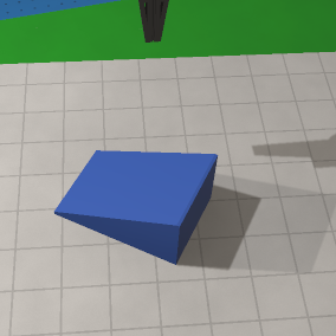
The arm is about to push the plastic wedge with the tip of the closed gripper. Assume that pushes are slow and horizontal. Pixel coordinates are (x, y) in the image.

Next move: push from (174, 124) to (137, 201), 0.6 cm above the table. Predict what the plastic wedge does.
It slides, and turns counterclockwise by about 25° (seen from above).
